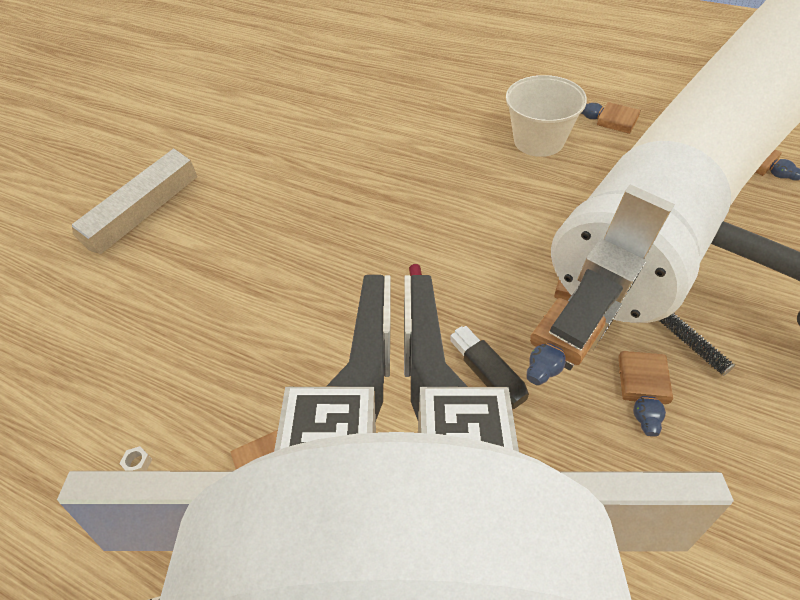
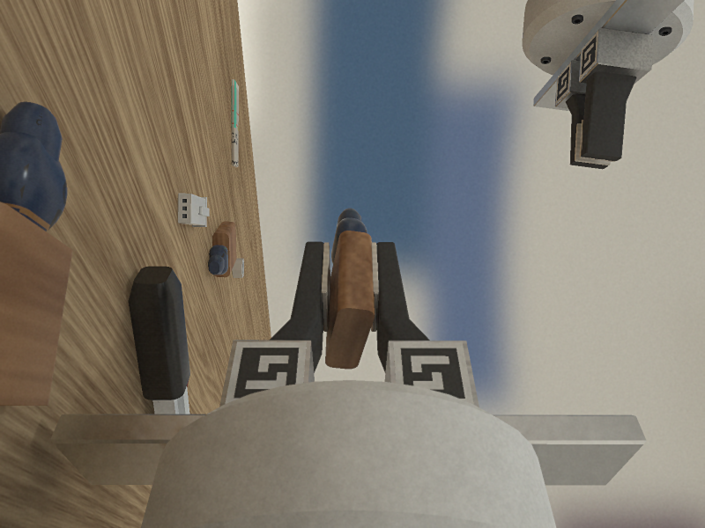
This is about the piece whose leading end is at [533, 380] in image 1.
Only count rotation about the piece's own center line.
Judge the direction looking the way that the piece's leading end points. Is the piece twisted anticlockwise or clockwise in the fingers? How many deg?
9.9° clockwise

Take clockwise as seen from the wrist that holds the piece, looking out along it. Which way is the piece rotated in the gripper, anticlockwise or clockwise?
clockwise

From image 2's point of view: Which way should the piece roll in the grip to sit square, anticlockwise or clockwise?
anticlockwise

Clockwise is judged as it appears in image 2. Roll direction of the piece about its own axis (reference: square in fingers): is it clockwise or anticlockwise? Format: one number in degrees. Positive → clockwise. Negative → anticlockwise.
9.9
